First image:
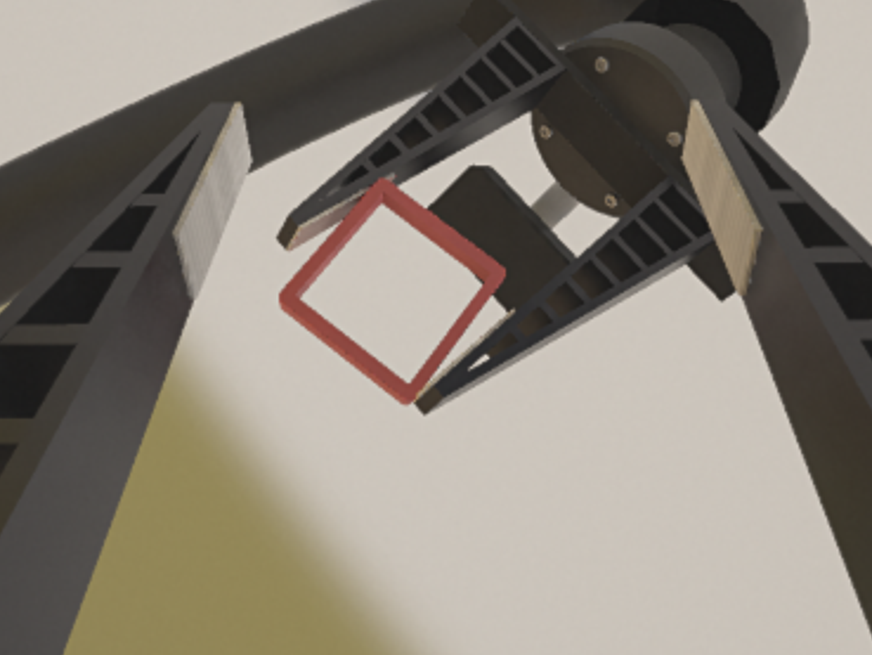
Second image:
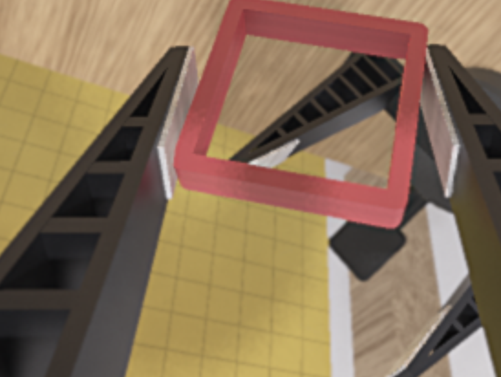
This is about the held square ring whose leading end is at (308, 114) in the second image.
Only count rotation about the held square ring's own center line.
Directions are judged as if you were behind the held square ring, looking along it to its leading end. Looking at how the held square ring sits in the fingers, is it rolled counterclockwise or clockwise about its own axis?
clockwise
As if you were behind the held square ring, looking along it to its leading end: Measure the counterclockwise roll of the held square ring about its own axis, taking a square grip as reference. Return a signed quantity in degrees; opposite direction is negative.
-12
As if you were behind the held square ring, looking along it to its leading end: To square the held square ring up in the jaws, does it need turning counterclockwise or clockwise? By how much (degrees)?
counterclockwise, 12°
